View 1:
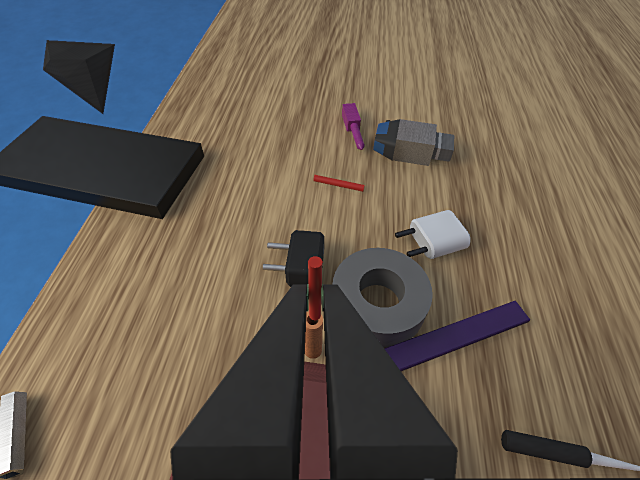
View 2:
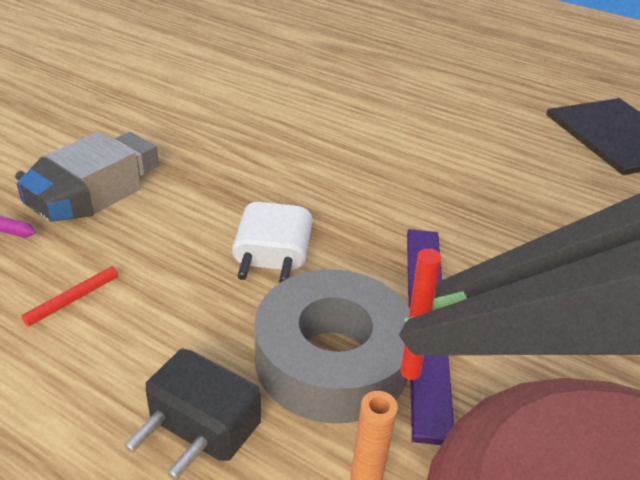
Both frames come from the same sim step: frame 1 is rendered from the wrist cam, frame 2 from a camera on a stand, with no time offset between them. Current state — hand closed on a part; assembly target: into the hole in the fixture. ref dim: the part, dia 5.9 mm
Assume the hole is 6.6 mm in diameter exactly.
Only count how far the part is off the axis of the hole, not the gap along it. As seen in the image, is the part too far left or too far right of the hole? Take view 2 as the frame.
Too far right

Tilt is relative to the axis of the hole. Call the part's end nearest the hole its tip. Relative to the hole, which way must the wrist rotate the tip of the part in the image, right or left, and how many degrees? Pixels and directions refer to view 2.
Left, 2 degrees

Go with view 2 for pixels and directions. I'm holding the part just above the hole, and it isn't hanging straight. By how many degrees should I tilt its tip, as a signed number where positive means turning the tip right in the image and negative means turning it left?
-2°

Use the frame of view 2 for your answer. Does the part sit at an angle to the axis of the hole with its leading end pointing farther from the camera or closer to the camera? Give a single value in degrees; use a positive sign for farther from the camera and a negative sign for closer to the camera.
0
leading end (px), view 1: (315, 315)
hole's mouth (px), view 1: (312, 319)
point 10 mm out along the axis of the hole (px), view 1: (312, 310)
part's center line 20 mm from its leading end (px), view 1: (315, 293)
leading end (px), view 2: (410, 371)
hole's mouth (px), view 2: (379, 405)
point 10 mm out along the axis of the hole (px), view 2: (383, 385)
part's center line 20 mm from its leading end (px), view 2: (418, 323)
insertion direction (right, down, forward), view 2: [-0.06, 0.77, 0.63]
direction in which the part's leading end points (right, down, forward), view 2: [-0.03, 0.78, 0.62]
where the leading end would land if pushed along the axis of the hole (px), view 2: (402, 411)
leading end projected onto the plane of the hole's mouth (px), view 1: (315, 331)

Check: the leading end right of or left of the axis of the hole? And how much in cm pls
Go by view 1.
0.12 cm right

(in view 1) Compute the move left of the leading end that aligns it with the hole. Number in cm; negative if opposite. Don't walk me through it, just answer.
+0.12
